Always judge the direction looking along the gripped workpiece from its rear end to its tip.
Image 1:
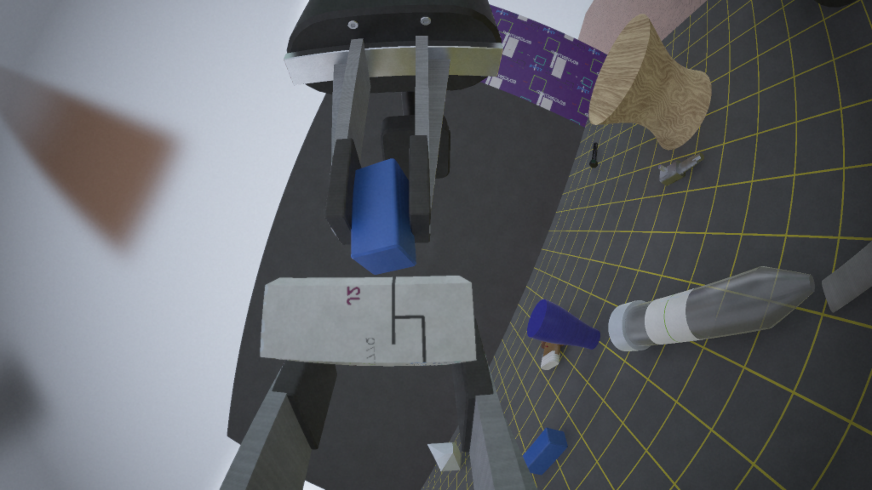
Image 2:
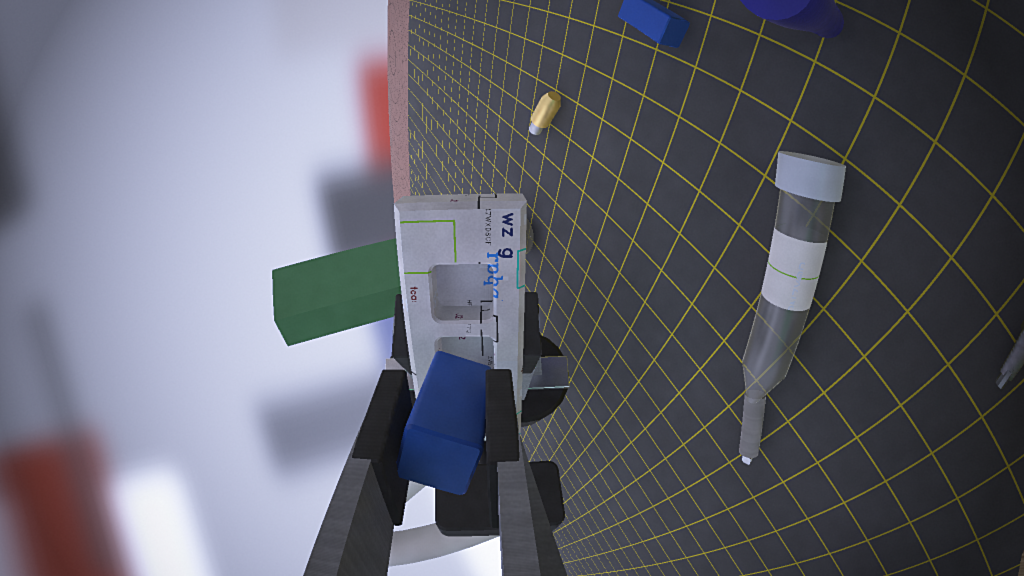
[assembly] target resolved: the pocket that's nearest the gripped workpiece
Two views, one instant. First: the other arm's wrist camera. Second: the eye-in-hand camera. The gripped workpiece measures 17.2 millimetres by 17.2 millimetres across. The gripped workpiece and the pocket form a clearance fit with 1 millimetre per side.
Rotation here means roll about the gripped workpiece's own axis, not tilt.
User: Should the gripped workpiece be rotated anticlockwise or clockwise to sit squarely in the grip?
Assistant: Anticlockwise
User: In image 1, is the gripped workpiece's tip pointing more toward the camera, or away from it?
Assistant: Toward
